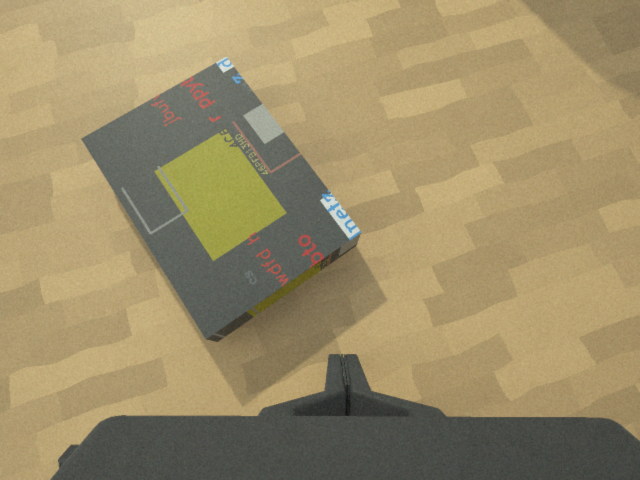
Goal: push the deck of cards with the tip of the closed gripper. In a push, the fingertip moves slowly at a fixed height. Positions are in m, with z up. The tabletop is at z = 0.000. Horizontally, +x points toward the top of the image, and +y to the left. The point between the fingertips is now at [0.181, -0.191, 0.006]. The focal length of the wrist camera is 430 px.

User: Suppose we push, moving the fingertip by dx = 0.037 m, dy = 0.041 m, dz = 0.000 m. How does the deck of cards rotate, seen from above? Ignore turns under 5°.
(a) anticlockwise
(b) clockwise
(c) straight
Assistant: b

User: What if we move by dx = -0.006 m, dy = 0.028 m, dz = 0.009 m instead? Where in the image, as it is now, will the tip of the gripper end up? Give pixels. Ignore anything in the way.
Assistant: [259, 389]
